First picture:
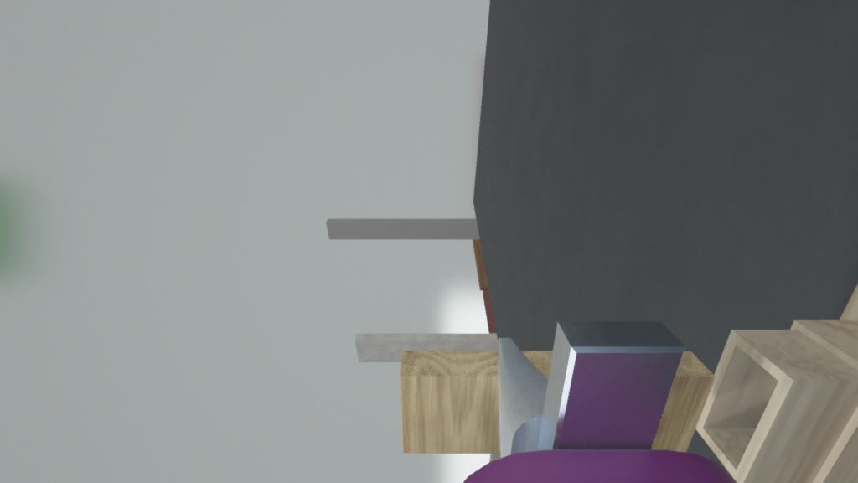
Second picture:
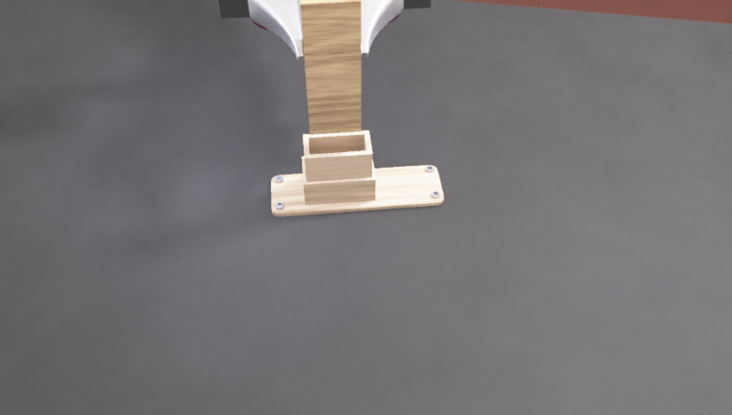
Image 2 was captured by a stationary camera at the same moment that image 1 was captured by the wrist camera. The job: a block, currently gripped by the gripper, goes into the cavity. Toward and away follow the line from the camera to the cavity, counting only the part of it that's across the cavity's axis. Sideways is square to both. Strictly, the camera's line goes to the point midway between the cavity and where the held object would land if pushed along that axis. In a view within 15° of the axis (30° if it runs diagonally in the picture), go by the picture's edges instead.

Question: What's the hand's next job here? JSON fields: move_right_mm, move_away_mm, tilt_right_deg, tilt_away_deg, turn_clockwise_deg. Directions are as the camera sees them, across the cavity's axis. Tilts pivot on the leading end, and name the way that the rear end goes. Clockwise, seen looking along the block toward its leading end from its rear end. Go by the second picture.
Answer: {"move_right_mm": 0.9, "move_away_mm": 0.7, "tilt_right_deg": 0, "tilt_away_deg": 0, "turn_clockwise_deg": 0}
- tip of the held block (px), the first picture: x=689, y=403
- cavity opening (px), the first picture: x=736, y=407
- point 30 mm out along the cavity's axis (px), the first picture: x=637, y=407
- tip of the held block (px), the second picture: x=335, y=127
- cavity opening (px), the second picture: x=337, y=144
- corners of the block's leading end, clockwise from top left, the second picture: x=309, y=123, x=359, y=120, x=361, y=131, x=310, y=135
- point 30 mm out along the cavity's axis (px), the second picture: x=335, y=106
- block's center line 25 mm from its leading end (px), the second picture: x=333, y=94
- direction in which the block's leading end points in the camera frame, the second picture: [-0.01, 0.67, 0.74]
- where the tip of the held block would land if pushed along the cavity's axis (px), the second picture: x=335, y=144
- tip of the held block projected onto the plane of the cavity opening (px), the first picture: x=735, y=403

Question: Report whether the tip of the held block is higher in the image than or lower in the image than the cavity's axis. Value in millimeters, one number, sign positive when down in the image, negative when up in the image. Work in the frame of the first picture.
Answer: -1
